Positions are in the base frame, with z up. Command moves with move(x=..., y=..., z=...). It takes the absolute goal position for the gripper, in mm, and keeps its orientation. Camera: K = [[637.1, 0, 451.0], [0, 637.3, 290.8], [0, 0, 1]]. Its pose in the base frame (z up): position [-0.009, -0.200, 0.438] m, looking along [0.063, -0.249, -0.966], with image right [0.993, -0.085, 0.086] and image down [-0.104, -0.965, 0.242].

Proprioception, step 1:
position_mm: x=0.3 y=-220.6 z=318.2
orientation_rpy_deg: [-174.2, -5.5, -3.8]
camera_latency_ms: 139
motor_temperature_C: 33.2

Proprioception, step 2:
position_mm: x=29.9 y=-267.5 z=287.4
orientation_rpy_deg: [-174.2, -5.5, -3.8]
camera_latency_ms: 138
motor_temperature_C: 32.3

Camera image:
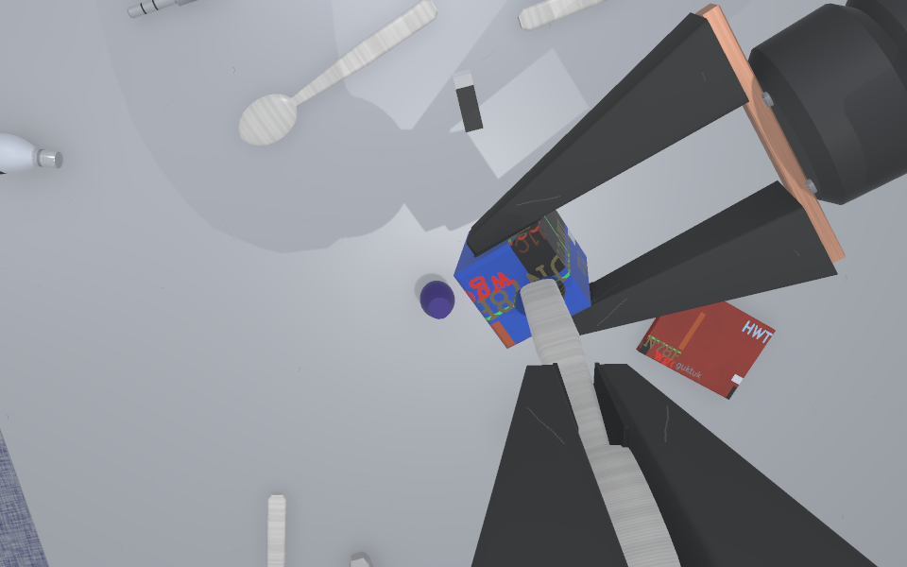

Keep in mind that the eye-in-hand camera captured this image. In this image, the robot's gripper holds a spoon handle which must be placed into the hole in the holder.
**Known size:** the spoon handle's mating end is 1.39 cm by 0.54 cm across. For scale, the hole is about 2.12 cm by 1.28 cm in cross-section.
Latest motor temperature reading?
32.3 C
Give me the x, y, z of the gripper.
x=29.9 y=-267.5 z=287.4
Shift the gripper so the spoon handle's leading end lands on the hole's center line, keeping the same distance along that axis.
move(x=30.6, y=-272.7, z=286.5)
